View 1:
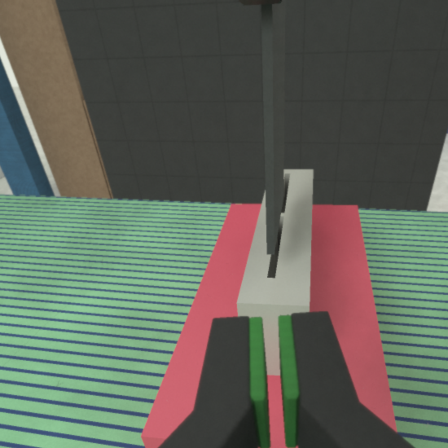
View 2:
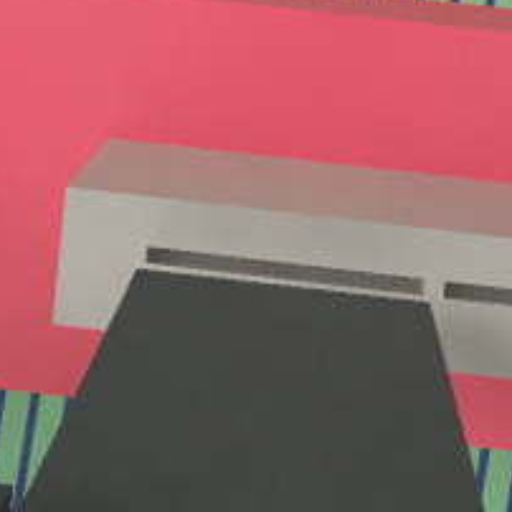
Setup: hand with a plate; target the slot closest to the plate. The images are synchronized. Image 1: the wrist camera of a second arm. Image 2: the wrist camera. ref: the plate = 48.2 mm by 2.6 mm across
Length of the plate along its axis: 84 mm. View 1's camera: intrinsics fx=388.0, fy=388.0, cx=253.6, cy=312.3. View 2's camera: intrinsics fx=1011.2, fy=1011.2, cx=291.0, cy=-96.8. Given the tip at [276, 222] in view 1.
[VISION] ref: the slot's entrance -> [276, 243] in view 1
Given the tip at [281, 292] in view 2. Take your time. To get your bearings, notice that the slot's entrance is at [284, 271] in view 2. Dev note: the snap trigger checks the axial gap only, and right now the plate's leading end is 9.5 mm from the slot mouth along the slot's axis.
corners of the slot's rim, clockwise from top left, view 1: [277, 216], [284, 216], [275, 278], [267, 277]
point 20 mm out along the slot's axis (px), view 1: [276, 196]
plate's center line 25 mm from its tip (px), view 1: [276, 156]
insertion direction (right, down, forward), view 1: [0.04, 0.76, 0.65]
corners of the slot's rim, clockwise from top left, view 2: [147, 246], [425, 278], [423, 295], [145, 263]
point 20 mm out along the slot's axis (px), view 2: [279, 319]
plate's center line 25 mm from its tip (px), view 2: [274, 363]
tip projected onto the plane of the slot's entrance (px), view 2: [284, 270]
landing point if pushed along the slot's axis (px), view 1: [276, 243]
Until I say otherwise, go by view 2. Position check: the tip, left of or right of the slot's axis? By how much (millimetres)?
left, 0.1 mm
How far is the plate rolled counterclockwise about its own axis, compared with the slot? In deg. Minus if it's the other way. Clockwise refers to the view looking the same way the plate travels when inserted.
0
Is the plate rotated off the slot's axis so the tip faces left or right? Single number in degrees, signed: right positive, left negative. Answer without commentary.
0
